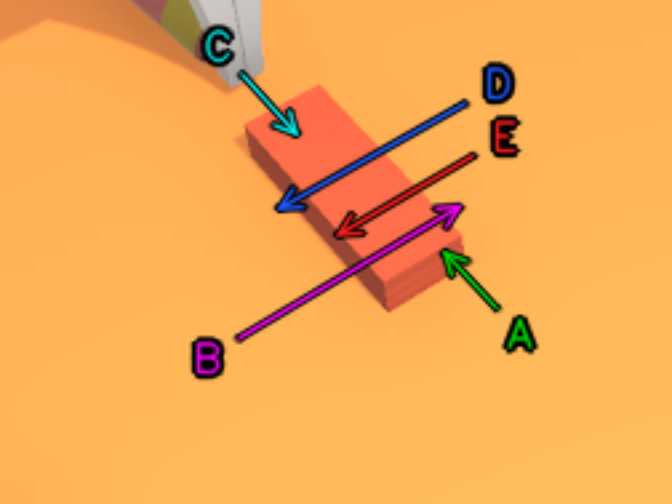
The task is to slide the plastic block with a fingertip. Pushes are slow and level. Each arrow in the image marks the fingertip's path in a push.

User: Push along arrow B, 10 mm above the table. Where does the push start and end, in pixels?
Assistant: From (238, 338) to (459, 206)

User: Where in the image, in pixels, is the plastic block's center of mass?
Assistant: (352, 194)

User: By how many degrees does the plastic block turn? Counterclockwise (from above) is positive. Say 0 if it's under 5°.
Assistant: 47
